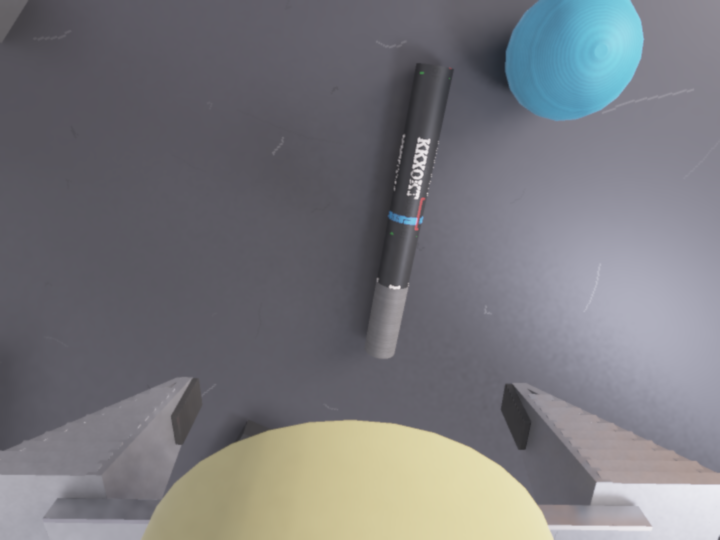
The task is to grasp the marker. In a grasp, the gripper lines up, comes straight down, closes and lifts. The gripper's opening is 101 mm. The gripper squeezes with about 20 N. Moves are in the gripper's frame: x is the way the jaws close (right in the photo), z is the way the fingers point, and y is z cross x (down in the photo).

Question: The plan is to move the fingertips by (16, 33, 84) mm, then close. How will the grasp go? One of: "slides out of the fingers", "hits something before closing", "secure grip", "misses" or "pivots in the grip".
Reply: secure grip
